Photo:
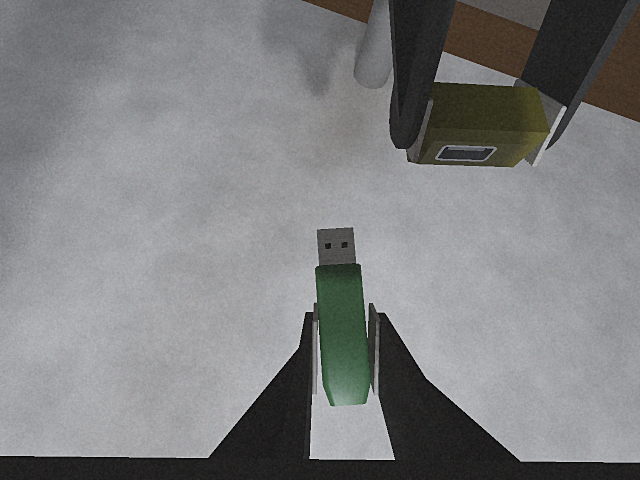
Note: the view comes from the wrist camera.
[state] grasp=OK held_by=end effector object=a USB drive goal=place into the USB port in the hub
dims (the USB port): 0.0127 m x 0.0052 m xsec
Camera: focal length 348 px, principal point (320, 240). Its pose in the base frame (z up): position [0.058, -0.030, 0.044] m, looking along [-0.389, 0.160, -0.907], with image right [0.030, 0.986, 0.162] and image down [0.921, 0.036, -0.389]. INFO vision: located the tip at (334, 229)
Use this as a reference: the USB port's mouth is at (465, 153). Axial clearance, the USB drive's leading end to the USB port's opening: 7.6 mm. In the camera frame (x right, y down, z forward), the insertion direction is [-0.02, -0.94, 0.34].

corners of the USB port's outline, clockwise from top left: (445, 146), (494, 148), (483, 160), (437, 158)
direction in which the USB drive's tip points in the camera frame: [-0.07, -0.98, 0.16]
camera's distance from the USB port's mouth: 9.8 cm
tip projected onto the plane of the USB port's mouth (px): (333, 208)
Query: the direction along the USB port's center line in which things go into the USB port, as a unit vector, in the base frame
[-1.00, 0.00, 0.05]
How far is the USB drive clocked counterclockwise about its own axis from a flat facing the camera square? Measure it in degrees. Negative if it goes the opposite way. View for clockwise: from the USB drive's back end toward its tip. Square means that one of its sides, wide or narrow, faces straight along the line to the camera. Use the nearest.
-4
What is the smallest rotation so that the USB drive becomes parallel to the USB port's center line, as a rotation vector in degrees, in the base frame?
[0, -10, -4]
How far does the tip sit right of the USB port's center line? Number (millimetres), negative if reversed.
-38.7
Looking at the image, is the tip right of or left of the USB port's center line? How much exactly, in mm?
left, 38.7 mm
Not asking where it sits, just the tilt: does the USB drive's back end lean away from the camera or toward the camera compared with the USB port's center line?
away
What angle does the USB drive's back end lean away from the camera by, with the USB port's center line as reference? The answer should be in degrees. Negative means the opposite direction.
11
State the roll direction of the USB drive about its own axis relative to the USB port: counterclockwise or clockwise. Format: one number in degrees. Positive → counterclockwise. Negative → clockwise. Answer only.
5
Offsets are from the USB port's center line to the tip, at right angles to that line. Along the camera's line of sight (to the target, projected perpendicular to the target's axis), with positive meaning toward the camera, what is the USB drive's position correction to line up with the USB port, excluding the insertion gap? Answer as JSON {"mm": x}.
{"mm": 23.0}
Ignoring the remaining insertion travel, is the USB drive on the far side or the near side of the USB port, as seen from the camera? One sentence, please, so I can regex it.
It is on the far side.
